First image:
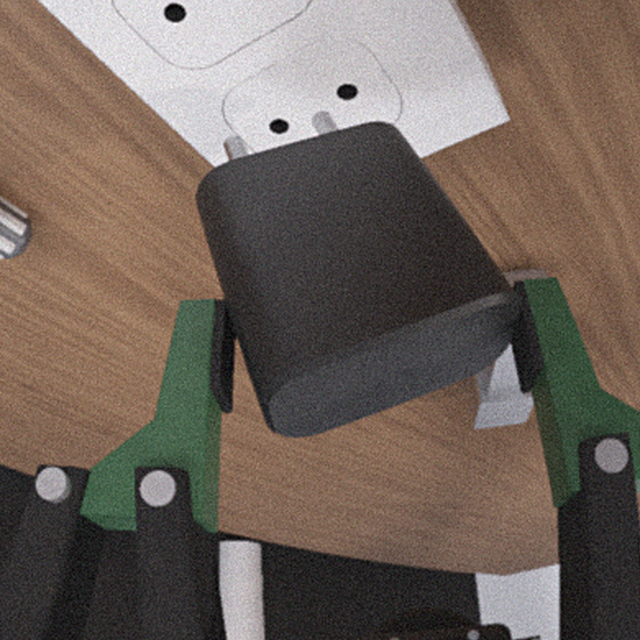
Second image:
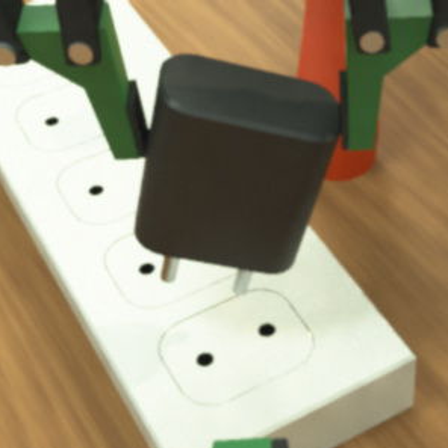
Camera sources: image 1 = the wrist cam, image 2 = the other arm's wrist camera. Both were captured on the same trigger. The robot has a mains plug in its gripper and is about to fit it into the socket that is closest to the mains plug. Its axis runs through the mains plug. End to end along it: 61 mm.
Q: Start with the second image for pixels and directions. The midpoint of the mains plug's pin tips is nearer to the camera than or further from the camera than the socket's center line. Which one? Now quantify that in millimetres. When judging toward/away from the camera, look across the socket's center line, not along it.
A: Further, 9.4 mm
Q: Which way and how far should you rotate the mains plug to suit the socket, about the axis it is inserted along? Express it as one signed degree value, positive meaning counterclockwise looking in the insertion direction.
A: +29°
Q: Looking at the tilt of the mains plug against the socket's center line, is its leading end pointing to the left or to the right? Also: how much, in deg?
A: Left, 18 degrees
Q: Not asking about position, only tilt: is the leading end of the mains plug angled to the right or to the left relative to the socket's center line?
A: Left
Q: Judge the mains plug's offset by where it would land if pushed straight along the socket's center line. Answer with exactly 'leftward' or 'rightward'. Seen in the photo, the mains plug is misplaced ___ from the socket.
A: leftward
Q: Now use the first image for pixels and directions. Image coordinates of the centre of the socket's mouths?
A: [312, 109]
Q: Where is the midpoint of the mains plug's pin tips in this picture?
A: [277, 129]
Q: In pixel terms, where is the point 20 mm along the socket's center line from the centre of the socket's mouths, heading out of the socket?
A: [313, 168]
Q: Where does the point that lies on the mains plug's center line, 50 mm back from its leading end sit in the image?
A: [370, 315]
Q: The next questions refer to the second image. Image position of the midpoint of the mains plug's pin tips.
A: [203, 284]
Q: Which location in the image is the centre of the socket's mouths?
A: [236, 344]
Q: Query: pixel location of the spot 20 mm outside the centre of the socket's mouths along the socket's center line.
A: [227, 297]
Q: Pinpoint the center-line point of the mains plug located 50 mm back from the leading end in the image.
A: [242, 135]
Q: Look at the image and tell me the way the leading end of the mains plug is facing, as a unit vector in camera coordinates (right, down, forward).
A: [-0.30, 0.60, 0.74]
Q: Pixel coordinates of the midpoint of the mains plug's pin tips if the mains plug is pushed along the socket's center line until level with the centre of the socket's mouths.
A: [212, 322]
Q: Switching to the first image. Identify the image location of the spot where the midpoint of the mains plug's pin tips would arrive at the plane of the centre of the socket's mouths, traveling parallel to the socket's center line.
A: [279, 83]
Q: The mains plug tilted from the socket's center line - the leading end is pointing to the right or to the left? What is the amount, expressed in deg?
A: Left, 18 degrees
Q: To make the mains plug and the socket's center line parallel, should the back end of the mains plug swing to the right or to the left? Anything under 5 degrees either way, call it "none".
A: Left
